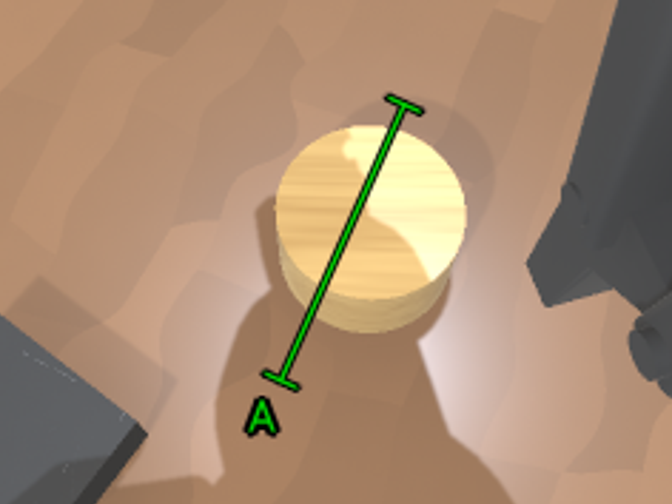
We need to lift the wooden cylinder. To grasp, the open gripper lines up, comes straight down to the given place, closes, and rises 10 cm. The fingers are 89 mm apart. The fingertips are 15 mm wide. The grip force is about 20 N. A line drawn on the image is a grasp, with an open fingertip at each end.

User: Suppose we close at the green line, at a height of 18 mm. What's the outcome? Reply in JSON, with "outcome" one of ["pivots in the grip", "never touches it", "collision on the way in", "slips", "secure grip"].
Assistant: {"outcome": "secure grip"}
